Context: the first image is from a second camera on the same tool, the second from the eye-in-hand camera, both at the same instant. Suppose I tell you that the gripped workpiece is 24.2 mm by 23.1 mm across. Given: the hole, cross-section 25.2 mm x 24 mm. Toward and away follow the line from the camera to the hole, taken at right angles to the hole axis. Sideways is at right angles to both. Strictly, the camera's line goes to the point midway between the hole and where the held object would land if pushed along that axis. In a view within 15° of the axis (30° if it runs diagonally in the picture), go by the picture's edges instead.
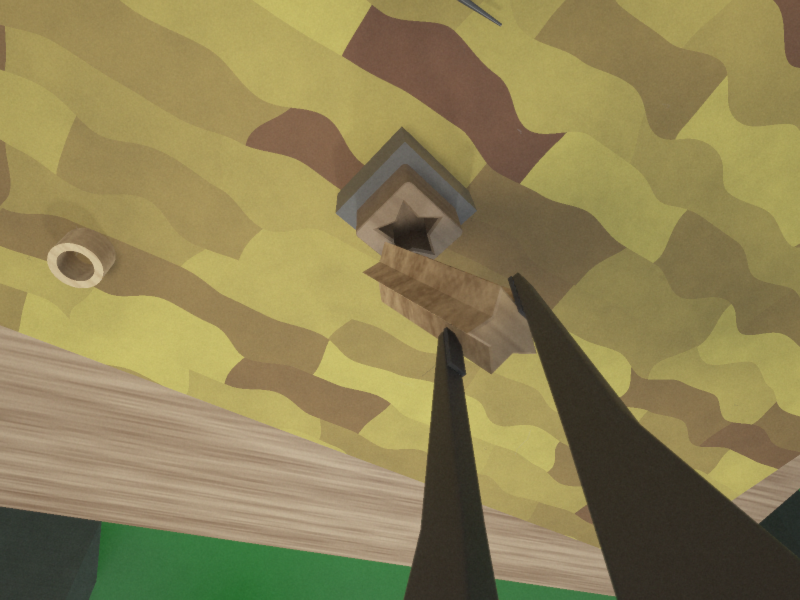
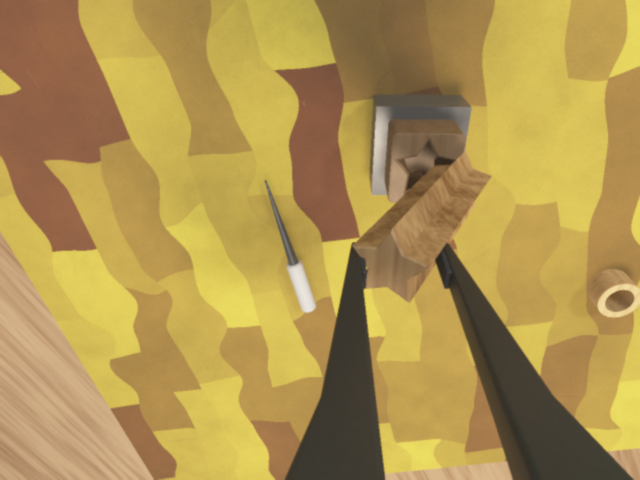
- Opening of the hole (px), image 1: [409, 233]
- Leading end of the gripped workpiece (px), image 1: [391, 271]
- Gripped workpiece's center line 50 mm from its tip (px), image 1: [451, 301]
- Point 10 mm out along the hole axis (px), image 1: [411, 244]
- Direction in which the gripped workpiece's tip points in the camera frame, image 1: [-0.39, -0.24, 0.89]
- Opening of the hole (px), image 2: [425, 169]
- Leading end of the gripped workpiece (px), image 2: [461, 179]
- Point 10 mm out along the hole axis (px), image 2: [429, 178]
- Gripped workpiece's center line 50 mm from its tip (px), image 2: [423, 225]
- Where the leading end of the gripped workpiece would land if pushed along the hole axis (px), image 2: [455, 167]
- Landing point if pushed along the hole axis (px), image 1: [390, 255]
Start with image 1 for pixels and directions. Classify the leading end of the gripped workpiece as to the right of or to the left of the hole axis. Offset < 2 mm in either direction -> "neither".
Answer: Left
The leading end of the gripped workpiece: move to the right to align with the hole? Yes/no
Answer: Yes
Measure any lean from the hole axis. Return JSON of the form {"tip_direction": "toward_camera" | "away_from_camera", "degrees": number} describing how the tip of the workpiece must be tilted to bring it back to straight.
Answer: {"tip_direction": "toward_camera", "degrees": 16.5}
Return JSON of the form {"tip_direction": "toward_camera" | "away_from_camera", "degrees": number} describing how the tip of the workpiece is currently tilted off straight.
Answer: {"tip_direction": "away_from_camera", "degrees": 16.5}
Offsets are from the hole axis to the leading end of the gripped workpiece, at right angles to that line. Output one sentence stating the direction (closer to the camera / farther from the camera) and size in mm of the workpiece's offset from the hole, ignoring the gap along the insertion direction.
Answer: The workpiece is 9.3 mm farther from the camera.
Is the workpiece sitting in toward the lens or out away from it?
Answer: out
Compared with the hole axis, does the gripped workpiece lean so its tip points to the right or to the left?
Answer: Left
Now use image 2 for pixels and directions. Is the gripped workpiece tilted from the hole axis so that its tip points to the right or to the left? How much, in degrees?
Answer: Right, 22.3 deg
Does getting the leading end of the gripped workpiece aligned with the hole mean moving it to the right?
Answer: No
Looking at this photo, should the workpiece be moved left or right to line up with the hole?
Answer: It should be moved left.
